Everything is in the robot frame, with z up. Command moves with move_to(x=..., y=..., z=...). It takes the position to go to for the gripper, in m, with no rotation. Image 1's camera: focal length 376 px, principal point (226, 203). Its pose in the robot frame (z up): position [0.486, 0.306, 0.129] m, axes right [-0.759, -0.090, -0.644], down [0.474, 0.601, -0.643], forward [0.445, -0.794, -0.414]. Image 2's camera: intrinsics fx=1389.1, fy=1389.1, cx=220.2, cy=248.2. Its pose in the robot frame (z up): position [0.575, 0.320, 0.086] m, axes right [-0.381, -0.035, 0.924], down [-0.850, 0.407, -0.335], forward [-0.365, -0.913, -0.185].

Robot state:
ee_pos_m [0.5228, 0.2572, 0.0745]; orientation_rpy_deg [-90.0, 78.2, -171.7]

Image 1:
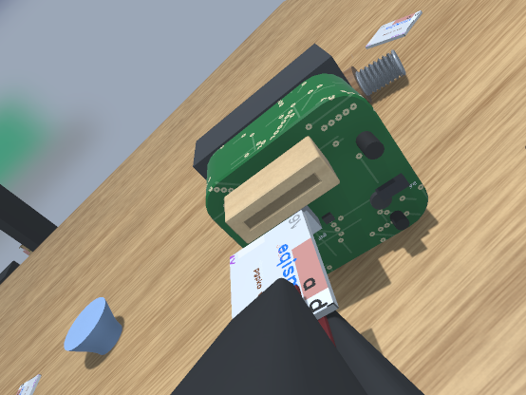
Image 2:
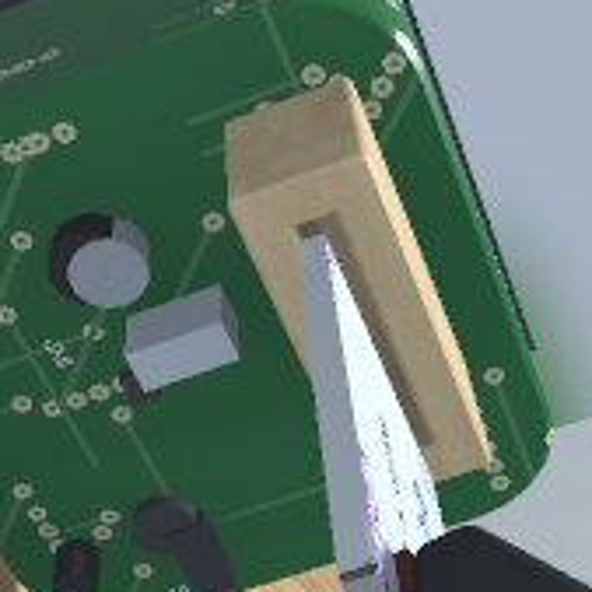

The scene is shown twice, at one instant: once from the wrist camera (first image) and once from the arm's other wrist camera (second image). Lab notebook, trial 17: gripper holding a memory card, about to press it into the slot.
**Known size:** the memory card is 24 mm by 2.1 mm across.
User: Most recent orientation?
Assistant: [-90.0, 78.2, -171.7]
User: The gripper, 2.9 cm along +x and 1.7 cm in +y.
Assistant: move_to(x=0.5518, y=0.2742, z=0.0745)
